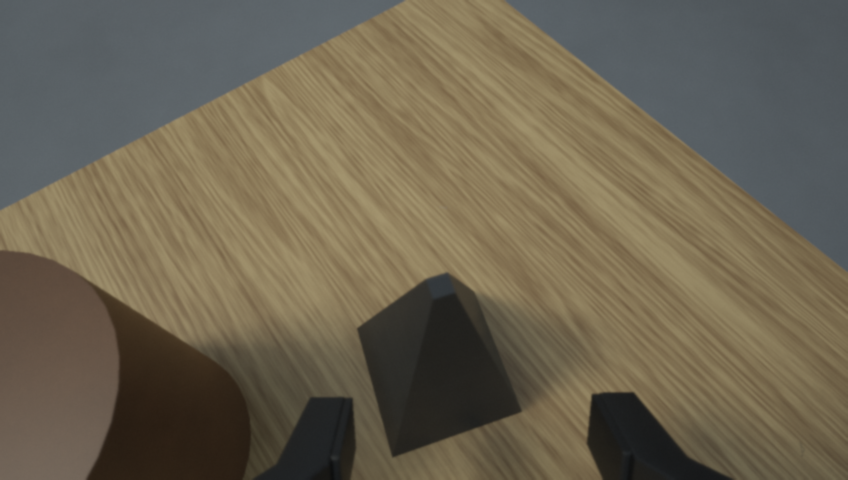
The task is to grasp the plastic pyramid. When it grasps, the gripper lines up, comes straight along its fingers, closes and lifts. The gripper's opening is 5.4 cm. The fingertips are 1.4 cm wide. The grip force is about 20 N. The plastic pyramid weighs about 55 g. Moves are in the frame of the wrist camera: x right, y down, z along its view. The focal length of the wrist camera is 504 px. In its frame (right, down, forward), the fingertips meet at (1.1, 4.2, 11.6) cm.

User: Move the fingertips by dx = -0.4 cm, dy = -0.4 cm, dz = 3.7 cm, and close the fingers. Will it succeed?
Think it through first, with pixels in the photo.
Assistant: Open fingertips: (359, 365) and (536, 362)
Their height above the table: 2.5 cm
Way in: clear.
The fingers overlap it by 2.1 cm from their tips.
Width at the pads: 3.6 cm
Once gripped, the pads press on it about 20° from head-on.
Weight: about 55 g
Center of mass: (437, 352)
The pads can hold that.
Answer: Yes.
